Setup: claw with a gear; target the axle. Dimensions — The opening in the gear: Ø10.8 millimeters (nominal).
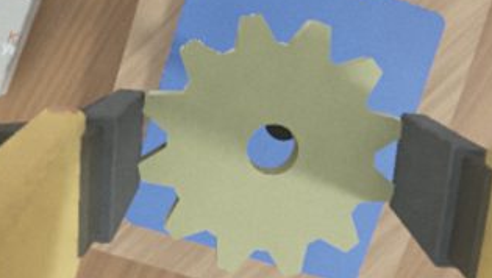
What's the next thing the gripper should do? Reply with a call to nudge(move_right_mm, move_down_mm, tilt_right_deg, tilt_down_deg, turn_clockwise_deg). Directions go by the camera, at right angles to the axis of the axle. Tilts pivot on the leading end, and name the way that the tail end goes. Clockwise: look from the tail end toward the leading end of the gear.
nudge(4.2, -2.6, -3, 1, 0)
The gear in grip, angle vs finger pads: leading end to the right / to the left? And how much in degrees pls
left, 3°
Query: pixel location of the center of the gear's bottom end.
(268, 143)
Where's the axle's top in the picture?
(283, 121)
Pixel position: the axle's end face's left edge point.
(264, 121)
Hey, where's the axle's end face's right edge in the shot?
(303, 121)
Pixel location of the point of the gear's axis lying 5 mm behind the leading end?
(271, 147)
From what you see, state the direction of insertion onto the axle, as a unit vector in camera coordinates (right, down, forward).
[-0.04, -0.24, 0.97]
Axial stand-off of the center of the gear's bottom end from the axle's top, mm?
Hard to tell when looking along the axis: roughly 6 to 24 mm. A look from the side would help.
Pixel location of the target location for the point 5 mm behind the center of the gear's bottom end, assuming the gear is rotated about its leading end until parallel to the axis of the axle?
(269, 147)
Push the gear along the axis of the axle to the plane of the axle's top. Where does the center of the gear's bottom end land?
(266, 132)
